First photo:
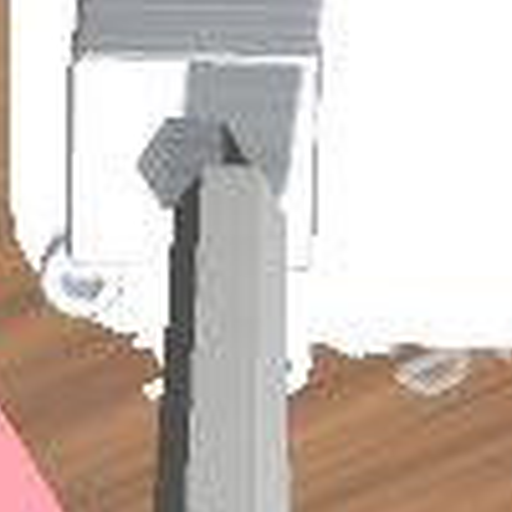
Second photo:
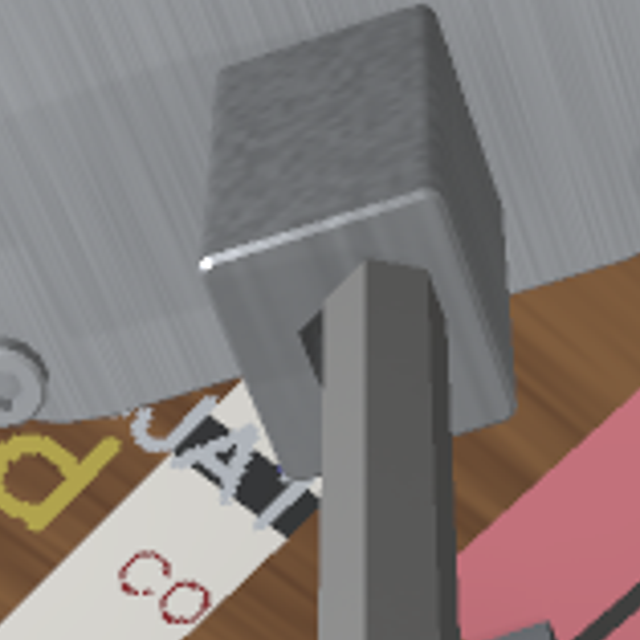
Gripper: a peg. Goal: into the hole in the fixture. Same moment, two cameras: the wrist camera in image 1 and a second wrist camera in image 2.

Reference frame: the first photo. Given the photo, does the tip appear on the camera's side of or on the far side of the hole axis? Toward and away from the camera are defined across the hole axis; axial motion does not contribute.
far side

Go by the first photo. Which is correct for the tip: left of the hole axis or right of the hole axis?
right
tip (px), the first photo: (229, 211)
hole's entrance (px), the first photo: (192, 165)
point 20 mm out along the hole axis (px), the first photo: (184, 308)
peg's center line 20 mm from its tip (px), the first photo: (225, 359)
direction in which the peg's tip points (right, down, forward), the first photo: [0.01, -0.36, 0.93]
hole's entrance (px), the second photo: (360, 344)
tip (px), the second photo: (386, 311)
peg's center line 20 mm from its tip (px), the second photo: (388, 500)
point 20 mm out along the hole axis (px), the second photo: (359, 532)
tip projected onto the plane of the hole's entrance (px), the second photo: (385, 297)
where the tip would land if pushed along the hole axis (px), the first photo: (229, 201)

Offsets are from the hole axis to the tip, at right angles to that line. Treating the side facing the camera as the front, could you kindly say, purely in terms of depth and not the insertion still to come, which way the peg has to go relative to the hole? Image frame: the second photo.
Toward the back

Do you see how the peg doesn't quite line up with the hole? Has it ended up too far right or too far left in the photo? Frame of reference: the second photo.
It's ended up too far right.
